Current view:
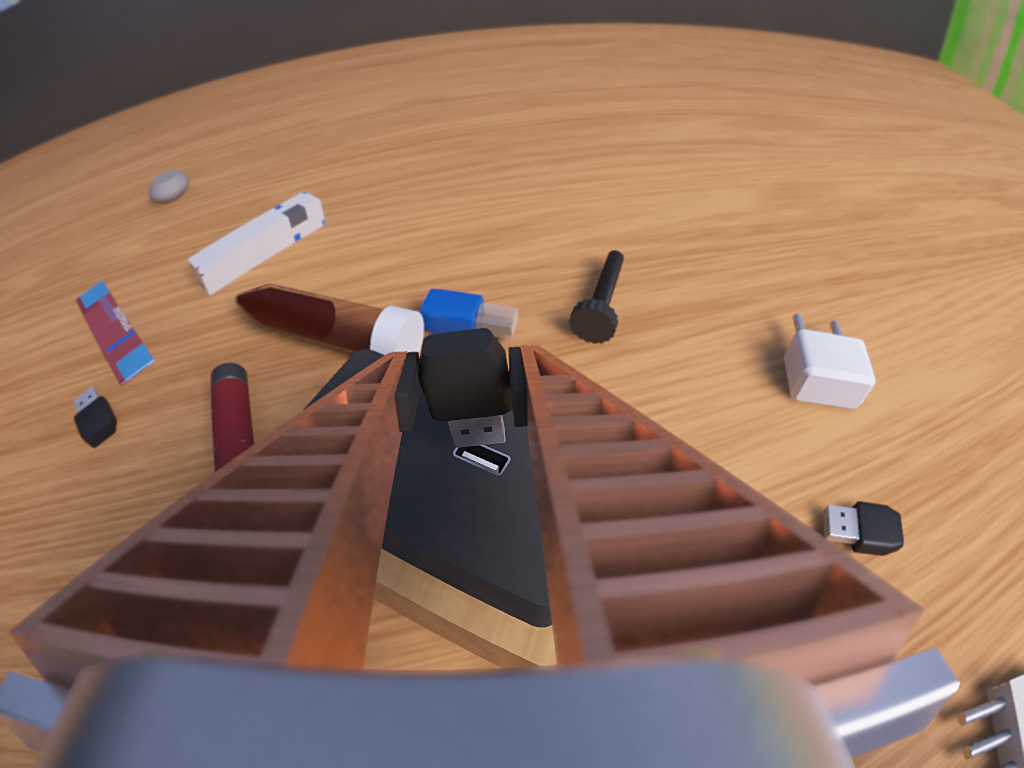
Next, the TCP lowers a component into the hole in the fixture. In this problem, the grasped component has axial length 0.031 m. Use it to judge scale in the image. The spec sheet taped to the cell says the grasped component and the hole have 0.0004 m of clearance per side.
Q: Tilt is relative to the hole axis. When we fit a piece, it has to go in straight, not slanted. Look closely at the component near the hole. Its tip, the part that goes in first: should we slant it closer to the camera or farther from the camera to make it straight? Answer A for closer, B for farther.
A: B
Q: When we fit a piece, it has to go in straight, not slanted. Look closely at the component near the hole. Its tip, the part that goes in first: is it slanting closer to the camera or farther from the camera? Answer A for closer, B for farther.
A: A
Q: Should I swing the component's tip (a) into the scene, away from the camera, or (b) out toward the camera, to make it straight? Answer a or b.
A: a
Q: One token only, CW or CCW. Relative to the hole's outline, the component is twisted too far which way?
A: CCW
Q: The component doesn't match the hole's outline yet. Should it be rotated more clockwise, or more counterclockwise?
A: It should be rotated more clockwise.
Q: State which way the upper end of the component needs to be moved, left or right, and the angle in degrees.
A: Right, 6 degrees
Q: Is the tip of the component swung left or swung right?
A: It's swung right.
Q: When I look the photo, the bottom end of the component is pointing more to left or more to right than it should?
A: right
